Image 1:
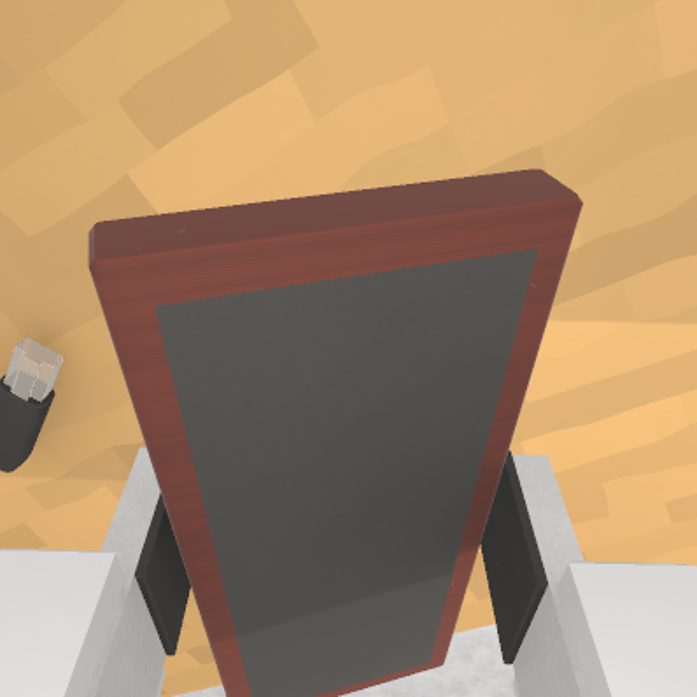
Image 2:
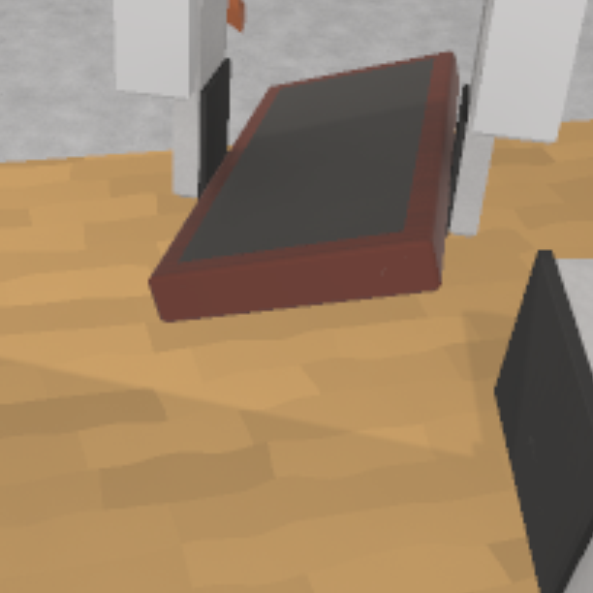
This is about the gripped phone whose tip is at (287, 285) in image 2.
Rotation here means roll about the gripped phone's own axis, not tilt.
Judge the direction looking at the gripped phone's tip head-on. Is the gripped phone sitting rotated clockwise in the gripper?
no
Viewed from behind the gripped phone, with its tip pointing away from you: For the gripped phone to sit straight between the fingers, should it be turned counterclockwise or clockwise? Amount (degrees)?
18° counterclockwise
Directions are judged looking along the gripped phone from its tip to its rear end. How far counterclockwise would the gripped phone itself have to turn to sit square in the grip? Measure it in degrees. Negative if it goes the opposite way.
-18
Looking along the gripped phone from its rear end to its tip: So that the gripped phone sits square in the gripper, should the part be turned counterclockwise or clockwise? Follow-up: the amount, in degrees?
18° counterclockwise
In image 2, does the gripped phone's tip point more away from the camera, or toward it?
toward
